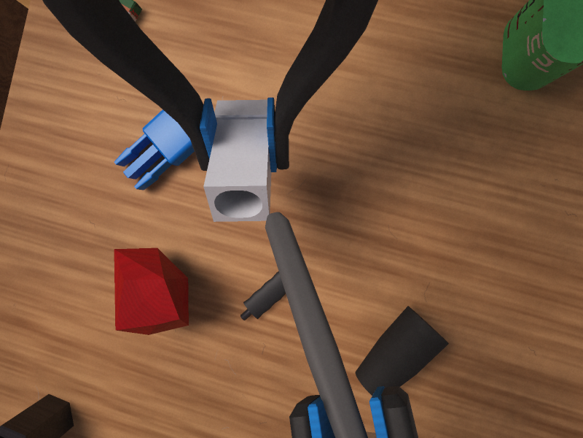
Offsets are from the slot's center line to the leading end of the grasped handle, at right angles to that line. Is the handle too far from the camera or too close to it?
Too far from the camera, by 2 mm.
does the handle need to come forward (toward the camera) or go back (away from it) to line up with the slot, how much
forward, 2 mm
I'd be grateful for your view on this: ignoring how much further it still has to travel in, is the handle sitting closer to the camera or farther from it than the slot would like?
farther
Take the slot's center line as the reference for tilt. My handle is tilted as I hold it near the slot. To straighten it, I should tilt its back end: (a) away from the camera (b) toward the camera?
a
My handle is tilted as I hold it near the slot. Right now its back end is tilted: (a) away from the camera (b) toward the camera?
b
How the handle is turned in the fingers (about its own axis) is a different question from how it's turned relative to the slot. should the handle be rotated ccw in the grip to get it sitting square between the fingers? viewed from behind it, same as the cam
yes
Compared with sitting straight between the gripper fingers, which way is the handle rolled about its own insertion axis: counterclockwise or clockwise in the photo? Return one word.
clockwise
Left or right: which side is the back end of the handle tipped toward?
Right
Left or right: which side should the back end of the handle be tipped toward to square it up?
Left
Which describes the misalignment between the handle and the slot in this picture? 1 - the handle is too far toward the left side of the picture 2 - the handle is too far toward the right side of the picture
2
